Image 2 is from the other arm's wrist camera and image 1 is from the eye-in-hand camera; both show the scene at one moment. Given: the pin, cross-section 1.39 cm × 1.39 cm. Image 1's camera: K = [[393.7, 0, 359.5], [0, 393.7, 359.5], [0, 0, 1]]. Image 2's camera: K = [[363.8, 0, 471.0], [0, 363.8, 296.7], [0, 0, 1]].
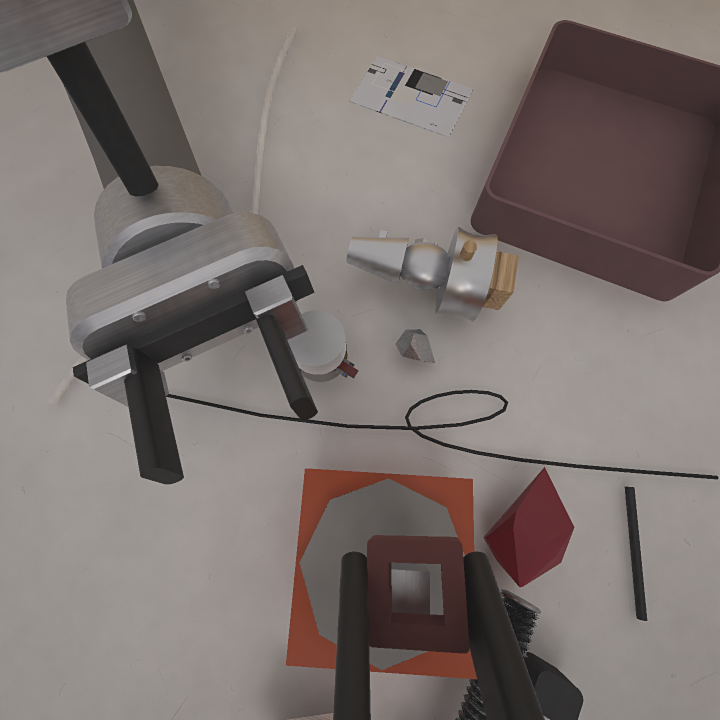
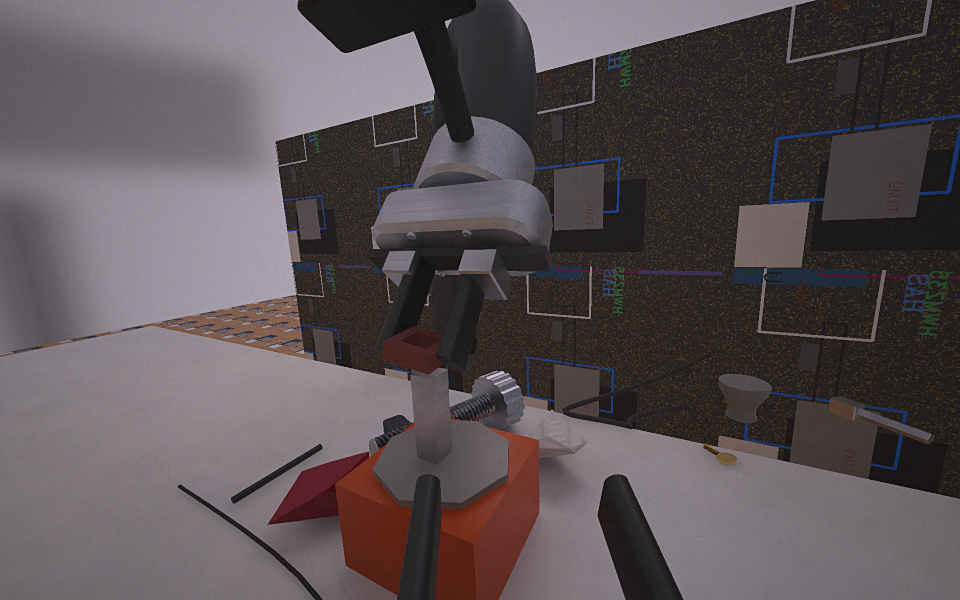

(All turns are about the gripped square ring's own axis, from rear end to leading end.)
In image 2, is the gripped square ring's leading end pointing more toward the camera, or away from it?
Away

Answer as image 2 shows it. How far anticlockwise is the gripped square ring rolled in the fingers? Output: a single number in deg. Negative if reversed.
0

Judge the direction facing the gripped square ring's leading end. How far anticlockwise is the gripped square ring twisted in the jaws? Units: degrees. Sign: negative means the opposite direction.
0
